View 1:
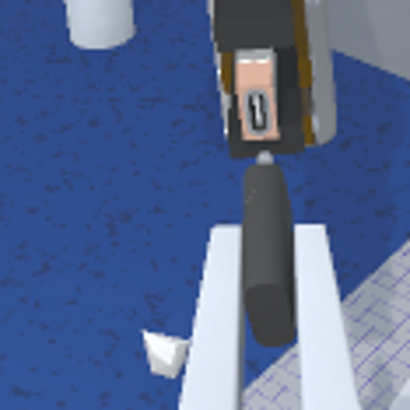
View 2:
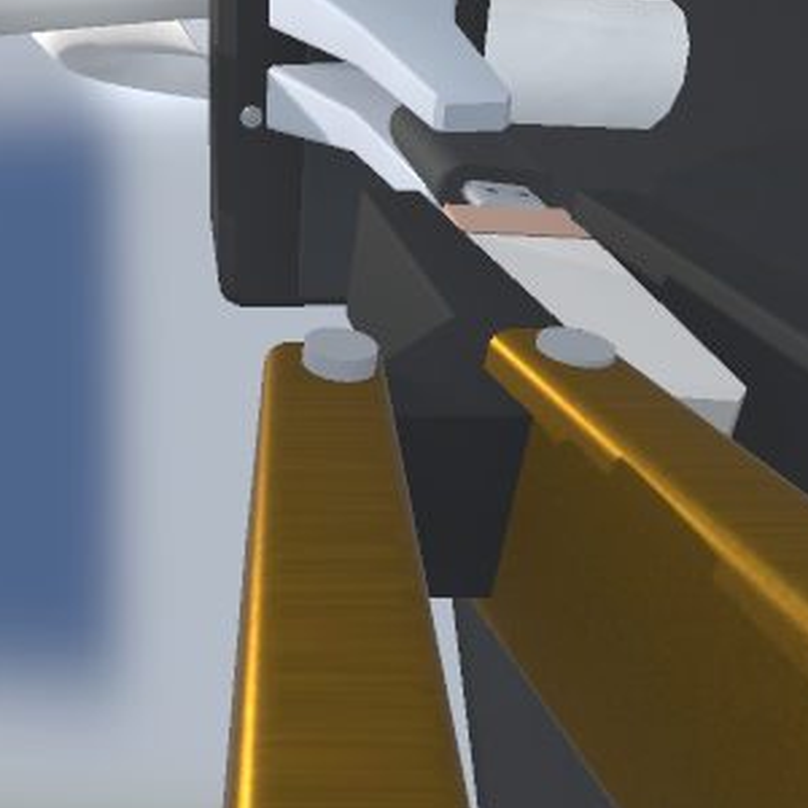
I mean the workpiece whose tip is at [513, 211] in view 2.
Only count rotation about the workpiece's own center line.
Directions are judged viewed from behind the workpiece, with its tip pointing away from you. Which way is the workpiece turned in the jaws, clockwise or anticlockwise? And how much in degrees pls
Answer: anticlockwise, 9°

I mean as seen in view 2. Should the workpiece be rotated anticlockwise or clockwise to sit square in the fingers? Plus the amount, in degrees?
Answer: anticlockwise, 9°

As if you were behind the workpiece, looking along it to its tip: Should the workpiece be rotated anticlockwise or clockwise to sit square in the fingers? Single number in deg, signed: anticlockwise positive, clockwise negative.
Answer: -9

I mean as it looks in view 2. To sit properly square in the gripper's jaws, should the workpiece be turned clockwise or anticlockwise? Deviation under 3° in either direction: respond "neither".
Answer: anticlockwise
